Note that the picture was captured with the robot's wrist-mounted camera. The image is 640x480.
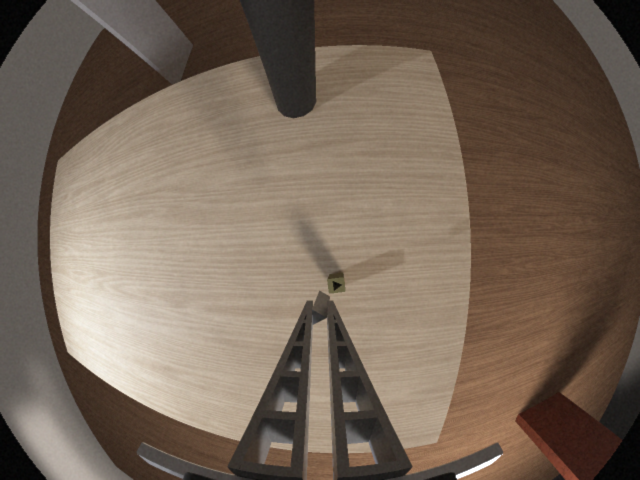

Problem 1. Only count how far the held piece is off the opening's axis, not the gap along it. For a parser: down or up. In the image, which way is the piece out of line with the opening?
down

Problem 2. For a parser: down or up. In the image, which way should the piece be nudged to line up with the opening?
up
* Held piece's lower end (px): (323, 296)
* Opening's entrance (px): (336, 285)
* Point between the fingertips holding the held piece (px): (320, 307)
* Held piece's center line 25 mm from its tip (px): (320, 303)
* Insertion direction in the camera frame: [0.10, 0.00, 1.00]
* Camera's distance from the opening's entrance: 23.0 cm
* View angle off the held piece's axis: 13.6°

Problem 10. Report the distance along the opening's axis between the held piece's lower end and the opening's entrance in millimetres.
Hard to tell from nearly end-on: roughly 26 to 50 mm. A look from the side would help.
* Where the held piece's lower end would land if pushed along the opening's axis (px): (326, 287)
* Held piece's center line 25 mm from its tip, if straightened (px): (320, 304)
